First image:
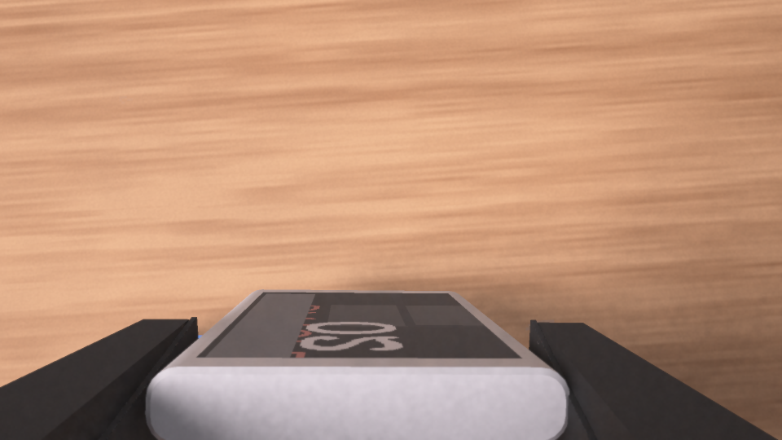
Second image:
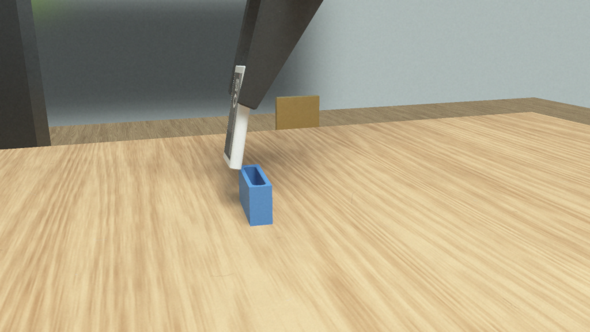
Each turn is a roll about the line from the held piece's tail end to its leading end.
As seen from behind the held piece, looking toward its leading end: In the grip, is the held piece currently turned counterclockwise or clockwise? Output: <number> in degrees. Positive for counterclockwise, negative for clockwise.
0
